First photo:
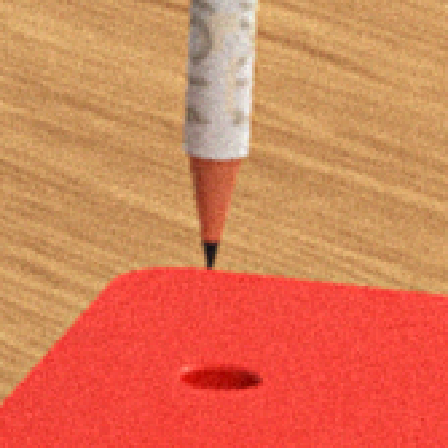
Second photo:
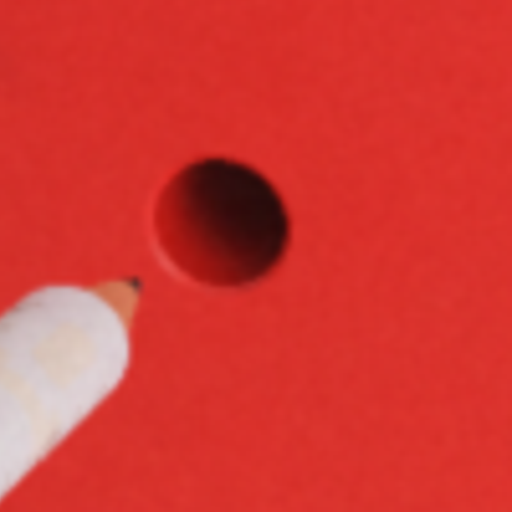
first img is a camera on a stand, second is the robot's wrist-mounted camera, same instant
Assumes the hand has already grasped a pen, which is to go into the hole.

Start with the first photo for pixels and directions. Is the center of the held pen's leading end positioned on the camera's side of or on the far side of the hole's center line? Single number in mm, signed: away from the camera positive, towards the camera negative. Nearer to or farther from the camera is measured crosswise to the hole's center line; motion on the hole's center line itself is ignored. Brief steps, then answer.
The first photo: leading end at [209, 268], hole at [219, 376]
The second photo: leading end at [136, 282], hole at [218, 225]
Let g be the gap along the axis, d the offset away from the first photo's camera, and s the offset to the right in the first photo
s ≈ -1.9 mm
In the first photo it looks 13.0 mm out along the axis: 0.95 g + 0.3 d = 13.0
In the second photo it looks -0.7 mm across the axis (down is positive): -0.75 d + 0.66 s = -0.7
Solving: g = 13.9 mm, d = -0.7 mm
=> -0.7

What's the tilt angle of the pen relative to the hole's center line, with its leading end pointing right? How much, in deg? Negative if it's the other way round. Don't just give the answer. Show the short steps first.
Leading end at [209, 268]
30 mm back along its center line: [221, 26]
If it were straight, that would be at [222, 26]
The difference has a component of 0.9 px left
At about 8.42 px/mm, that's 0.9 / 8.42 = 0.1 mm
Its tail end leans asin(0.1 / 30) = 0° that way
=> 0

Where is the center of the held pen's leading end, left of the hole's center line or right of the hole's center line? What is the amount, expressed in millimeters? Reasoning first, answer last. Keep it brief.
Leading end at [209, 268], hole at [219, 376]
Gap along the axis ≈ 13.8 mm
Pushed straight in, it lands at [203, 377]
Its miss has a component of 15.9 px left
Scale that way ≈ 8.2 px/mm
Offset = 15.9 / 8.2 = 1.9 mm
=> 1.9 mm left
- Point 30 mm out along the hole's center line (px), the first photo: [232, 138]
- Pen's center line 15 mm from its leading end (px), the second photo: [65, 346]
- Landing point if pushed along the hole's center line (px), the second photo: [192, 234]

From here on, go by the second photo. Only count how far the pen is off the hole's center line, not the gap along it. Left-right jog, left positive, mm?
-2.0 mm
